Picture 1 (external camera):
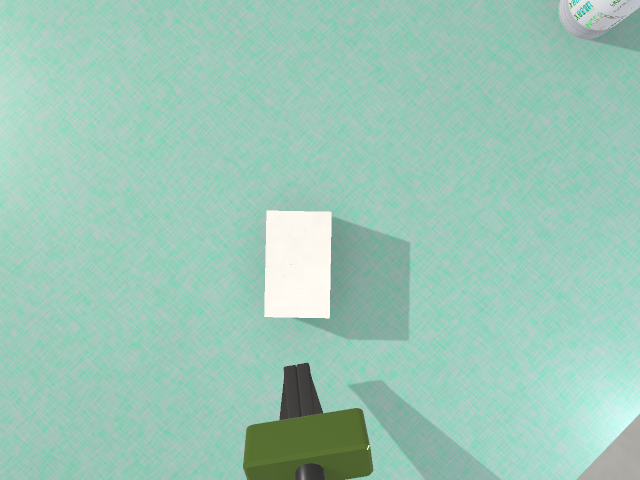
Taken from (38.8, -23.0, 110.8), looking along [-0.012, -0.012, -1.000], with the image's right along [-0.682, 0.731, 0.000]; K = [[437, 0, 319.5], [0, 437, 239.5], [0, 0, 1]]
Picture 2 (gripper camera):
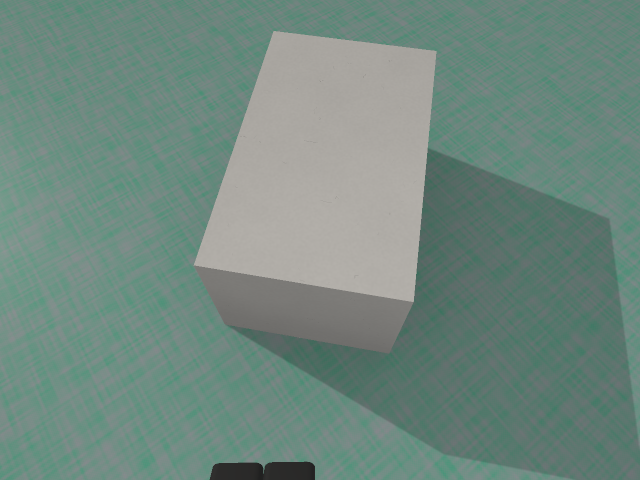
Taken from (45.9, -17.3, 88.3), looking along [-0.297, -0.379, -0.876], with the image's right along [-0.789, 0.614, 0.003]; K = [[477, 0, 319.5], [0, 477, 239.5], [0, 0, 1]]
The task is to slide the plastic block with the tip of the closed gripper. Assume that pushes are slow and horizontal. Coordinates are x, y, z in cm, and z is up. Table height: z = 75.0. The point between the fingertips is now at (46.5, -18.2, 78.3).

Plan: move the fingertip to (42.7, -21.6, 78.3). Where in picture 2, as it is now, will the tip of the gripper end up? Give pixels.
(312, 244)

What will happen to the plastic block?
It slides along with almost no turn.

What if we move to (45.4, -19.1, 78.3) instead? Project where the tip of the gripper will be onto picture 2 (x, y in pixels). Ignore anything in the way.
(283, 400)

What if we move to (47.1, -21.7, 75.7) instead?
(178, 378)
